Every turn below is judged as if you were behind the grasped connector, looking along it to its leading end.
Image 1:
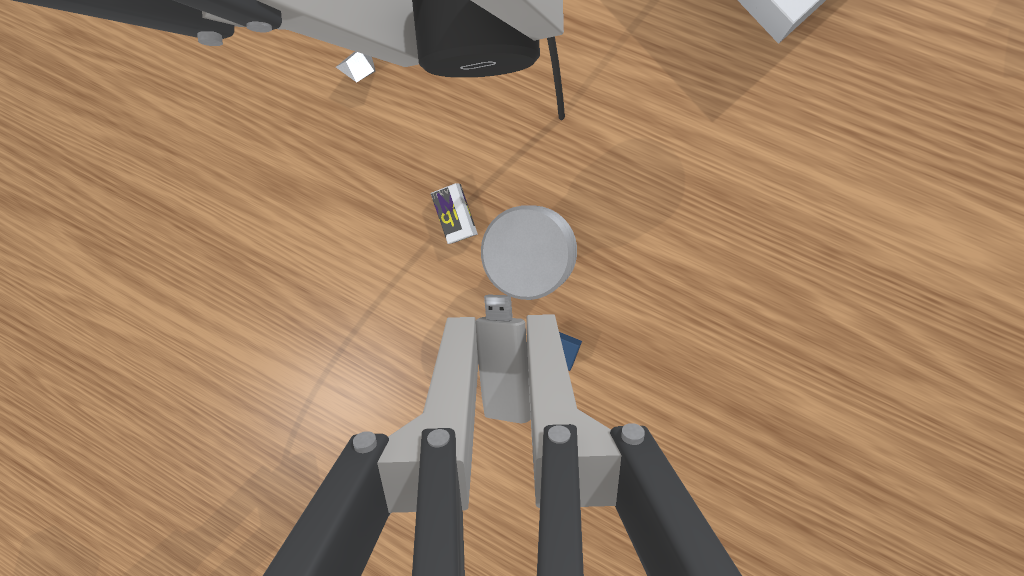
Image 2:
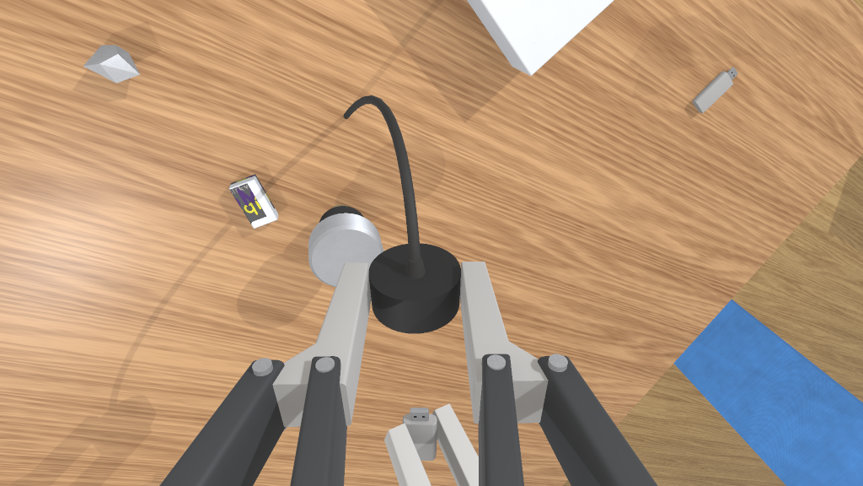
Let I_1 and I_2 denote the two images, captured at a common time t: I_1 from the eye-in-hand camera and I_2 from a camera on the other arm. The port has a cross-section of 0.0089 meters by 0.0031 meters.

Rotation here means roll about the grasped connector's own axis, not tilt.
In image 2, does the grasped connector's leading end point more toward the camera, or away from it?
toward
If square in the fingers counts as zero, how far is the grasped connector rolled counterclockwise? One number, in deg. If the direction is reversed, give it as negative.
29
